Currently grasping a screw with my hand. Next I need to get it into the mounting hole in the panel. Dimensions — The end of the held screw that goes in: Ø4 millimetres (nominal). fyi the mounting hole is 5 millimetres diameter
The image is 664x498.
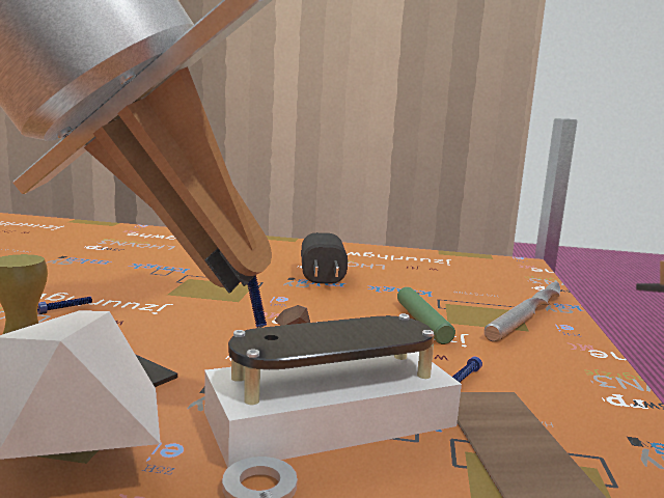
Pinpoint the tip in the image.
x=261, y=326
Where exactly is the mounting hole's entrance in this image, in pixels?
x=271, y=337
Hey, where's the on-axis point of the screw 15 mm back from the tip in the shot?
x=252, y=284
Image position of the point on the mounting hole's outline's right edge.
x=278, y=337
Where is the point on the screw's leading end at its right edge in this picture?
x=267, y=324
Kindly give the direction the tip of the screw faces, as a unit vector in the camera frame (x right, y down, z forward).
[0.24, 0.93, -0.28]
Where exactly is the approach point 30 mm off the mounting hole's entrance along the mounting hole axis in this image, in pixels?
x=274, y=253
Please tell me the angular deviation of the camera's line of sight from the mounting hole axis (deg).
68°
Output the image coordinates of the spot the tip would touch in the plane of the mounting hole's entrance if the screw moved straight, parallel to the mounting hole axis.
x=261, y=339
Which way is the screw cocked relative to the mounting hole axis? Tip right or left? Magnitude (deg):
right, 14°
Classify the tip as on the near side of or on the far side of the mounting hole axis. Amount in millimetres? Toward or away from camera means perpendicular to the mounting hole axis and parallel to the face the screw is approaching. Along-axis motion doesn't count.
near side, 1.5 mm
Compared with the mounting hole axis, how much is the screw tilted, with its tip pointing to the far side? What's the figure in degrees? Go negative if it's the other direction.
-32
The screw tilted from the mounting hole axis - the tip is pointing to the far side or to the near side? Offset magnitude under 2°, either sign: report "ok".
near side
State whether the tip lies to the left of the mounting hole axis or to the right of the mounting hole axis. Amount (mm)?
left, 3.4 mm
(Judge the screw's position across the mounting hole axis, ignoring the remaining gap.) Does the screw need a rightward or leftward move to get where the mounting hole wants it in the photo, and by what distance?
Rightward, 3.4 mm
